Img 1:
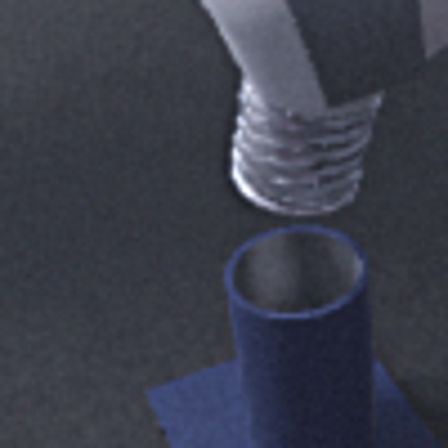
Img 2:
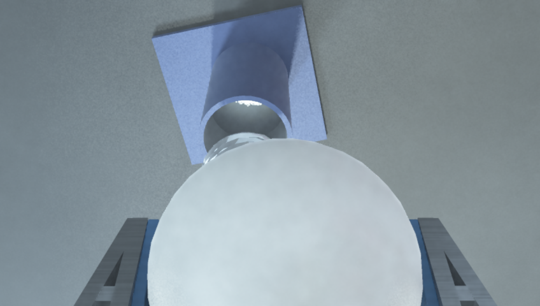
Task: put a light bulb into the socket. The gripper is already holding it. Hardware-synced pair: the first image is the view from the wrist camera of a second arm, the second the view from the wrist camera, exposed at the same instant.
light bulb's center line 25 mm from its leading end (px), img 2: [257, 207]
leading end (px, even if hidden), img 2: [244, 172]
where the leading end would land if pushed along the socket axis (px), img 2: [246, 133]
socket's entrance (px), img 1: [296, 270]
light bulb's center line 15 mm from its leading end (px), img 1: [306, 117]
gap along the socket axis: 24.4 mm
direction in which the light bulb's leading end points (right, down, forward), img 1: [-0.20, 0.61, 0.76]
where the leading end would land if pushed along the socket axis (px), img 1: [305, 269]
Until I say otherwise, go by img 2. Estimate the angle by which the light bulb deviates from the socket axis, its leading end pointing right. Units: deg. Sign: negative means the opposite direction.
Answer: -9
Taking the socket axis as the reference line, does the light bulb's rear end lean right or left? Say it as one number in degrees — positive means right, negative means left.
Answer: 9
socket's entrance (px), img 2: [245, 139]
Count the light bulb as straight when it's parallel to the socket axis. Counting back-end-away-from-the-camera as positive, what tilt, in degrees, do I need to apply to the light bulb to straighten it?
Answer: 11 degrees
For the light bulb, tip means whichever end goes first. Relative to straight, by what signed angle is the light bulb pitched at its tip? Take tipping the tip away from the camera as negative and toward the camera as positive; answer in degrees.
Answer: -11°
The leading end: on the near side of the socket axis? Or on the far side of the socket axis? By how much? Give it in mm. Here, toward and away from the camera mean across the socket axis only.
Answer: 1.9 mm to the near side
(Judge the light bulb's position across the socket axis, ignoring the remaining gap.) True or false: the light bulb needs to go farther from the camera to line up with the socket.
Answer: True
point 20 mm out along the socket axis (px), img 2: [243, 170]
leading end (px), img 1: [295, 175]
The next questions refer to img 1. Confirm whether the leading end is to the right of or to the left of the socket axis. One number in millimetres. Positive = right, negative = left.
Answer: 1.9
